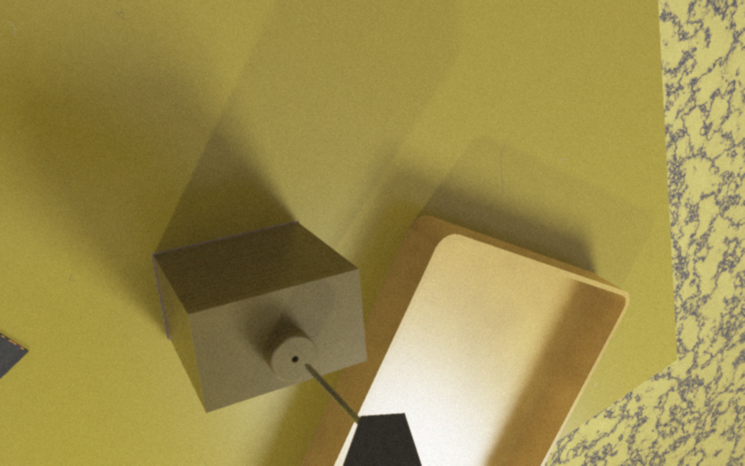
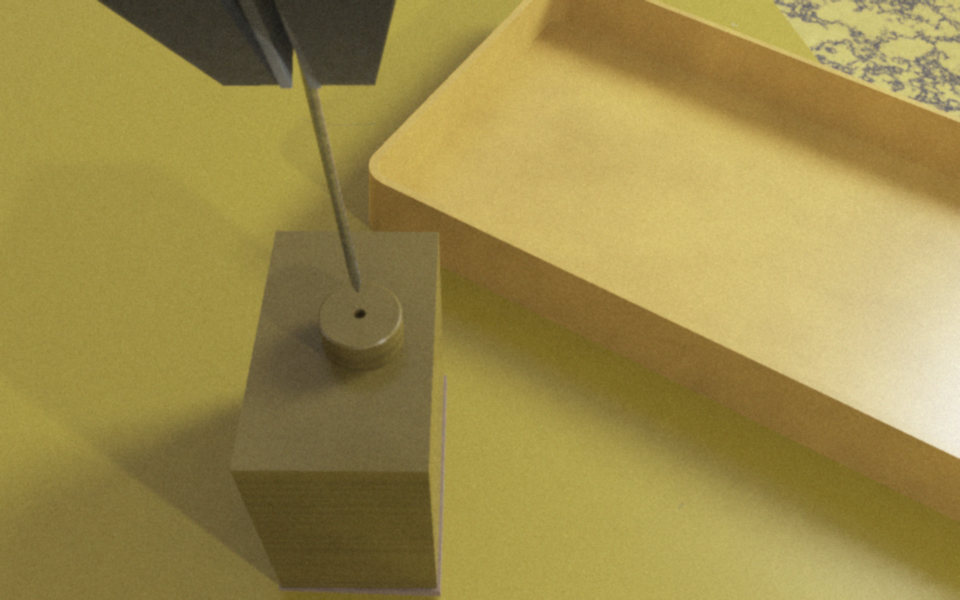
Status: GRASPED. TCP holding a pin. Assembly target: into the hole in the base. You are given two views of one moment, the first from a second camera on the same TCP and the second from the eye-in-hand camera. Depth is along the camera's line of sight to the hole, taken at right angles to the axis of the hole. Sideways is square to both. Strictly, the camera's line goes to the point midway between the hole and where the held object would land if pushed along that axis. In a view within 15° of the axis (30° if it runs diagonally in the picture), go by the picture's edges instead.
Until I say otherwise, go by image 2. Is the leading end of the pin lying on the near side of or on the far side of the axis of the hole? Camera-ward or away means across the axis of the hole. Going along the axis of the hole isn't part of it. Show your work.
Image 2: tip at (358, 292), hole at (359, 313)
Image 1: tip at (305, 363), hole at (295, 359)
Let g be the gap along the axis, d the offset away from image 2's camera, and s the offset to the right in image 2
s ≈ 0.3 mm
In image 2 it looks 3.9 mm out along the axis: 0.61 g + 0.79 d = 3.9
In image 1 it looks 1.5 mm across the axis (right is positive): 0.97 d - 0.26 s = 1.5
Solving: g = 4.3 mm, d = 1.6 mm
=> far side
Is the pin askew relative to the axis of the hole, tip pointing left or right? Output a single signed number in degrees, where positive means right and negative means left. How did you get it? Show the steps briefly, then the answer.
Tip at (358, 292)
30 mm back along its center line: (330, 171)
If it were straight, that would be at (339, 172)
The difference has a component of 9.4 px left
At about 6.47 px/mm, that's 9.4 / 6.47 = 1.5 mm
Its rear end leans asin(1.5 / 30) = 3° that way, so its tip points right
=> 3
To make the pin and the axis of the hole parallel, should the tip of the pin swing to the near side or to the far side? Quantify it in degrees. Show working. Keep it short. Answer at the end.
If it were straight, the pin would be seen about 39° from end-on
It's seen about 40° from end-on
Its rear end leans 40 - 39 = 1° to the far side, so its tip points to the near side
=> 1° to the far side
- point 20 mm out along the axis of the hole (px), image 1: (320, 390)
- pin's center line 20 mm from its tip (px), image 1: (331, 392)
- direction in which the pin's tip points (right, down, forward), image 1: [-0.45, -0.24, 0.86]
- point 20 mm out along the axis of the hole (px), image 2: (348, 241)
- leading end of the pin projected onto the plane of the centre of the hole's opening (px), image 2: (360, 306)
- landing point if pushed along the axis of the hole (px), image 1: (300, 357)
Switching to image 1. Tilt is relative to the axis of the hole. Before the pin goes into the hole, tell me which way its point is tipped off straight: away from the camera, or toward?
Away
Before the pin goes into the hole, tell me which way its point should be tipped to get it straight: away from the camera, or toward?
Toward
